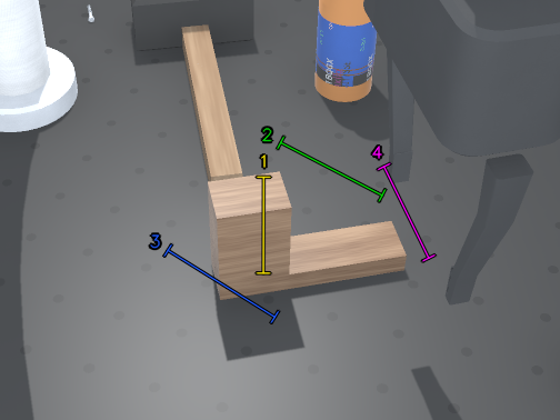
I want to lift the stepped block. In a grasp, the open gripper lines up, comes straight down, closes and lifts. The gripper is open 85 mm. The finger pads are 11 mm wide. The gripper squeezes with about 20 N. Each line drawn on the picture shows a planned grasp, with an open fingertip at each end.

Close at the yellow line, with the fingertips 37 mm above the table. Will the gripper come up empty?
No
